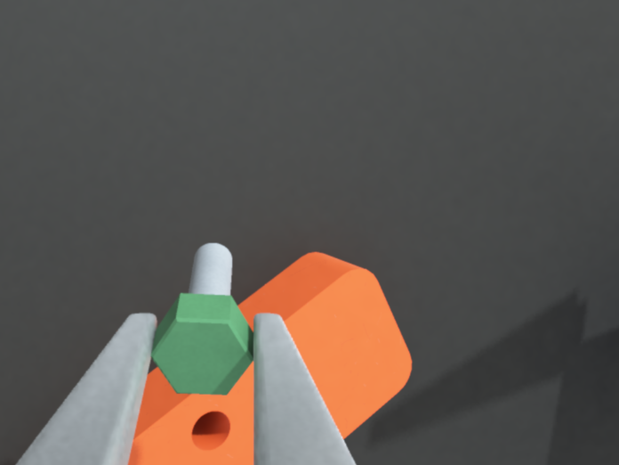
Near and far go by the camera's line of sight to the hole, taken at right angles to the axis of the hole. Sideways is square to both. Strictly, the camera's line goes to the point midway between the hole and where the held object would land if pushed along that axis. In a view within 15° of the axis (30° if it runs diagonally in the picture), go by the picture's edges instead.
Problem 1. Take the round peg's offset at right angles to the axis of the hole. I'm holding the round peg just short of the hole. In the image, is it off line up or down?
up
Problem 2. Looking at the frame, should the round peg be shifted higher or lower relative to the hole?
Lower
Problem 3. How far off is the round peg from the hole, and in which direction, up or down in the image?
32.5 mm up
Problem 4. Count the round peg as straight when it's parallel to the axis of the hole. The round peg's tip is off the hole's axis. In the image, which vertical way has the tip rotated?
Up
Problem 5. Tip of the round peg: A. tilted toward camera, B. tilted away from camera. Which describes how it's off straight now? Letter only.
B
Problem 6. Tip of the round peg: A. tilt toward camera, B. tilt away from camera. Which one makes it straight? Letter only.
A
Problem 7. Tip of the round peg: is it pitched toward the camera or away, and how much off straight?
Away, 14°
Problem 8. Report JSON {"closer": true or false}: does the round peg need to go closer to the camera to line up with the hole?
{"closer": false}
